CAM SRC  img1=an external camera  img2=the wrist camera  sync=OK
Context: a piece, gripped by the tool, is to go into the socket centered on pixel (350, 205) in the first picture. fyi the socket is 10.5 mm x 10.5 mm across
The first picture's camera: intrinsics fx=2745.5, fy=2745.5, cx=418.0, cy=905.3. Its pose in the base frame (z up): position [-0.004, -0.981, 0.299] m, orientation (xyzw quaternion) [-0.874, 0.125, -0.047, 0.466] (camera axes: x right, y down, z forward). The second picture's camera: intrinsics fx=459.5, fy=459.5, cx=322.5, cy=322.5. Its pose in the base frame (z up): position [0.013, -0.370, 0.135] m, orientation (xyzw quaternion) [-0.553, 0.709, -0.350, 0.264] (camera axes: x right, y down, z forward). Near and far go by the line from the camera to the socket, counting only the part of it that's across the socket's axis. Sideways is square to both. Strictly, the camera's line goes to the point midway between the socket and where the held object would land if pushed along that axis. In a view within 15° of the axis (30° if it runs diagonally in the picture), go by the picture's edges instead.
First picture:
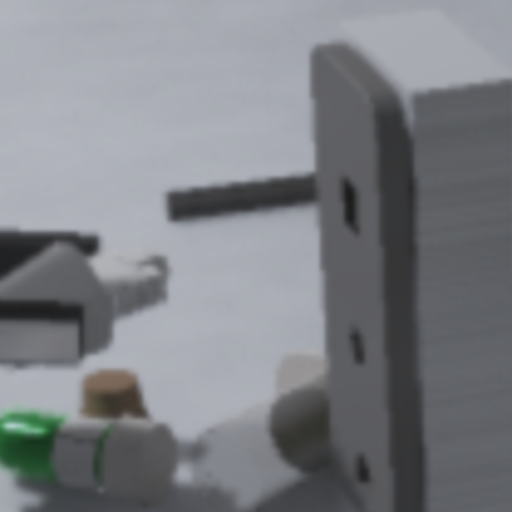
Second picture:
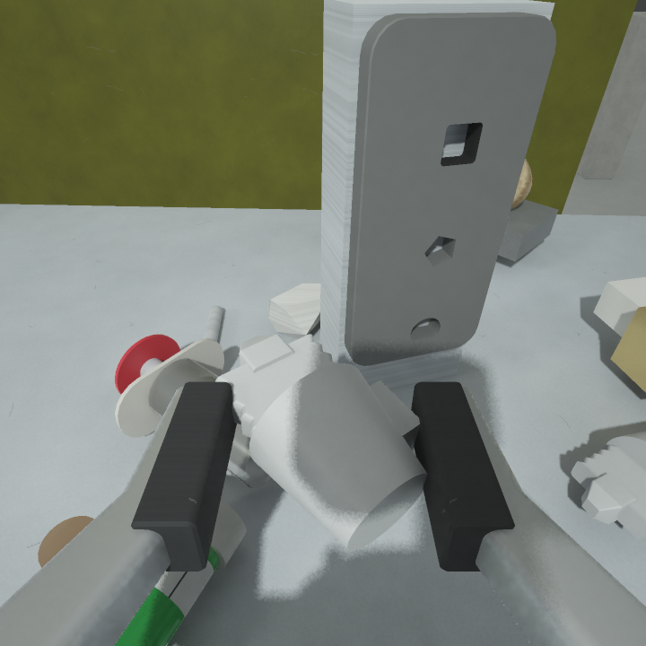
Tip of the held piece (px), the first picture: (163, 263)
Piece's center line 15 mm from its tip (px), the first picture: (109, 286)
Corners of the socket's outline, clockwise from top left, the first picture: (341, 173), (356, 189), (358, 238), (344, 221)
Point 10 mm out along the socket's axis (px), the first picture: (304, 212)
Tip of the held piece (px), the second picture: (250, 345)
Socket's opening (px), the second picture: (461, 144)
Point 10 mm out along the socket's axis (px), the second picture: (482, 157)
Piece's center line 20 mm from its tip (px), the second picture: (300, 406)
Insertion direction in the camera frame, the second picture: [-0.29, -0.59, 0.75]
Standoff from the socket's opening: 28.0 mm
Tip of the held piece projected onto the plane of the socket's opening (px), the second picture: (232, 280)
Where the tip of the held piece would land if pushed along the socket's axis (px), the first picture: (280, 246)
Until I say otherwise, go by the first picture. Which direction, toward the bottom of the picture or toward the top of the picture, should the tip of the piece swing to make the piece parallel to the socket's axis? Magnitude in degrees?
Down, 12°
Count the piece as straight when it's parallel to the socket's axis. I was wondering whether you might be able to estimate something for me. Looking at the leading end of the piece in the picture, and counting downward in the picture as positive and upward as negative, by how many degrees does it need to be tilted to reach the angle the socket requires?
+12°
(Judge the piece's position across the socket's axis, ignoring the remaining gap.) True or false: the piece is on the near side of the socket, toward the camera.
False
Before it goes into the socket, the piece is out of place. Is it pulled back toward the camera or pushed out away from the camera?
Pushed out
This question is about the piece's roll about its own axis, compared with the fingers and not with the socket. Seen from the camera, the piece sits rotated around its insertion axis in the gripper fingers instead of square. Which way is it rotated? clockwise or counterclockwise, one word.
clockwise
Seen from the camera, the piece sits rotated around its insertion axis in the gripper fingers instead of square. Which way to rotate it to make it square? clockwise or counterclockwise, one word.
counterclockwise
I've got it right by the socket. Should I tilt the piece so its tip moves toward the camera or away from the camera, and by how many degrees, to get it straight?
Tip toward the camera, 17°
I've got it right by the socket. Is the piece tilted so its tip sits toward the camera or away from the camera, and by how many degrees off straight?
Tip away from the camera, 17°
